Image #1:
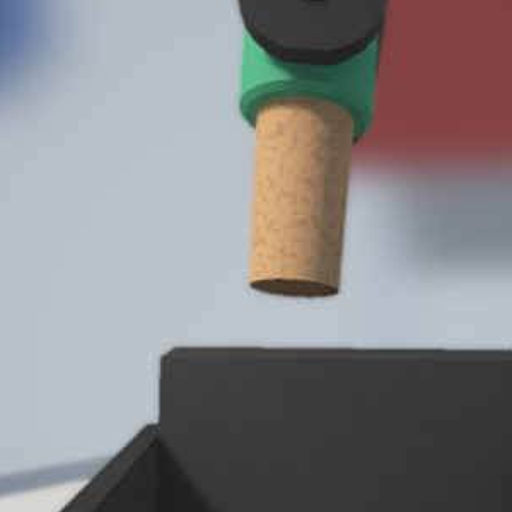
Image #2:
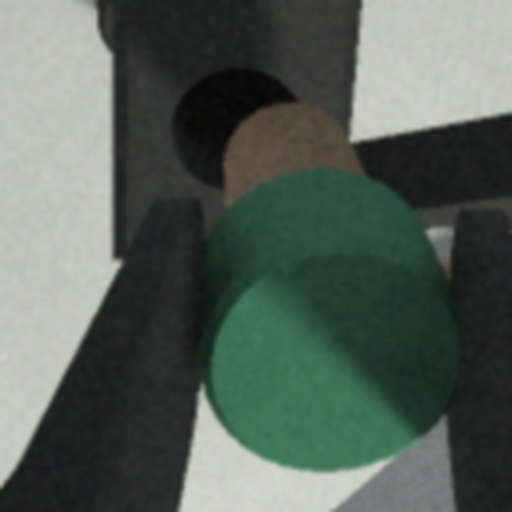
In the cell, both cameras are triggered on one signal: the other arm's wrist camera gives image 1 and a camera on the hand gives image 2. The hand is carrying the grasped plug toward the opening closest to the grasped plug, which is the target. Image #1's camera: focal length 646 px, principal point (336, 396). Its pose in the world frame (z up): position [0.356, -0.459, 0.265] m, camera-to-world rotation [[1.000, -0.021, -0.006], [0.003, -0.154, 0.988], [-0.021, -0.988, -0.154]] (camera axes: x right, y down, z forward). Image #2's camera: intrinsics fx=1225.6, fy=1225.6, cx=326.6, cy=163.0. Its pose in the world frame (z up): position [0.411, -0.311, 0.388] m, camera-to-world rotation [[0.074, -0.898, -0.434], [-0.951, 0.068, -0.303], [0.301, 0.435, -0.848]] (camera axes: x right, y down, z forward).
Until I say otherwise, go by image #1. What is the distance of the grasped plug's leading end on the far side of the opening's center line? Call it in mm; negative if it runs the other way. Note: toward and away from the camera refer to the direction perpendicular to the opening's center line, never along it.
-5.3

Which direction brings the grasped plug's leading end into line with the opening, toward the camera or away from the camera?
away

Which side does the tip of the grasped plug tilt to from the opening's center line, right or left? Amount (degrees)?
left, 3°

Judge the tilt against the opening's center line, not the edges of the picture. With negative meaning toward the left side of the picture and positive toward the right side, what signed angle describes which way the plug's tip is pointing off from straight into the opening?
-3°
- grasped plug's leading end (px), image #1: (294, 289)
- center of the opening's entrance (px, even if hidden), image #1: (294, 355)
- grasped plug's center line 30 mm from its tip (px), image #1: (306, 112)
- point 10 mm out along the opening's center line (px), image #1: (294, 298)
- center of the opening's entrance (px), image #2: (238, 131)
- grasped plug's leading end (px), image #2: (289, 164)
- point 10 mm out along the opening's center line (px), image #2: (242, 164)
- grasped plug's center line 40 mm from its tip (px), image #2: (330, 335)
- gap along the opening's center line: 10.5 mm
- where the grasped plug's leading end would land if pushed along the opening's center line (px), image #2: (281, 129)
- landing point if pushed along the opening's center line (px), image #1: (293, 352)

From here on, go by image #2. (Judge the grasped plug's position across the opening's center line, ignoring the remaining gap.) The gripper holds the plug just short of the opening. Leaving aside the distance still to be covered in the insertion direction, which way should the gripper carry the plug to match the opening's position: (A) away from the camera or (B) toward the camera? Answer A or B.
B

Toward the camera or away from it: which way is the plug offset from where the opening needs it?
Away

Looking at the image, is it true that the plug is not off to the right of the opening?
No

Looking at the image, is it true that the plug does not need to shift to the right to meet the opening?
Yes

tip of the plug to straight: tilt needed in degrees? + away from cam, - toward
-3°
